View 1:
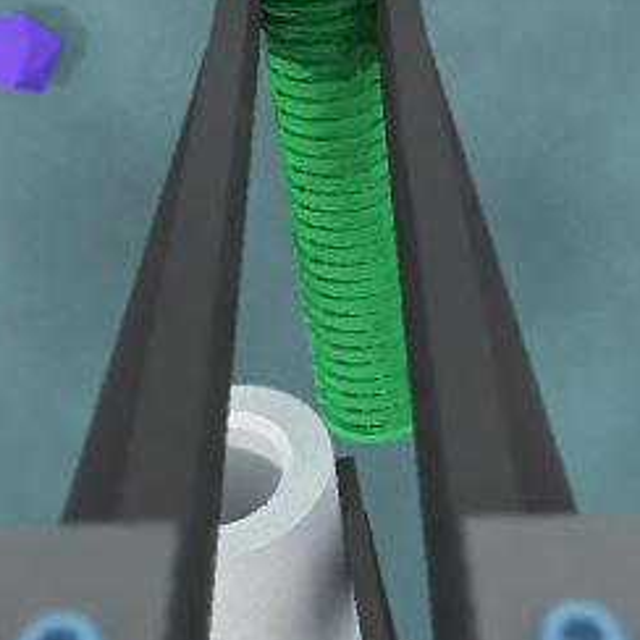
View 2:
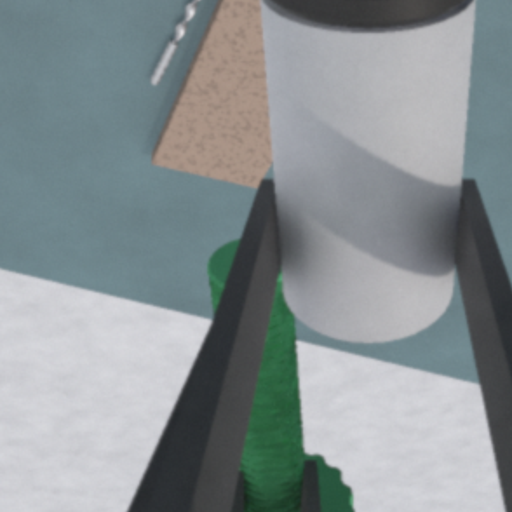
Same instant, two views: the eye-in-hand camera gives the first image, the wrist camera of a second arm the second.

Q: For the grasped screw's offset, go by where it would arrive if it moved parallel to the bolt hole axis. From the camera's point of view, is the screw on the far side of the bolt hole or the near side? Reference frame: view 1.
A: The far side
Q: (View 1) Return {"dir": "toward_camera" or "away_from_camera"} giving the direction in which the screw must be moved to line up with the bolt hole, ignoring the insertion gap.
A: {"dir": "toward_camera"}
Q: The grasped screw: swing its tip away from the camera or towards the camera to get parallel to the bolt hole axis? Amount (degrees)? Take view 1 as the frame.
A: 0.0°
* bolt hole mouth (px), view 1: x=216, y=466
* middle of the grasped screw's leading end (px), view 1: x=376, y=403
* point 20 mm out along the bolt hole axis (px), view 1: x=192, y=345
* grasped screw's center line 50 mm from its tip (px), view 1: x=334, y=83
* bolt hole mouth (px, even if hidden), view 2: x=368, y=282
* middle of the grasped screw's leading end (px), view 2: x=248, y=261
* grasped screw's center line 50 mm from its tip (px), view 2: x=267, y=435
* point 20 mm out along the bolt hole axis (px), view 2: x=368, y=359
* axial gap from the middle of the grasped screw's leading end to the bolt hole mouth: 0.1 mm
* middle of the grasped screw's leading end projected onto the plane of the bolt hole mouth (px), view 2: x=248, y=260
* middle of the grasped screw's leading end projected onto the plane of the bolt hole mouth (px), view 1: x=376, y=404
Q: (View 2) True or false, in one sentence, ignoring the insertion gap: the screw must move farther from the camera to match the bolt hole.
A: False, it must not move farther from the camera.
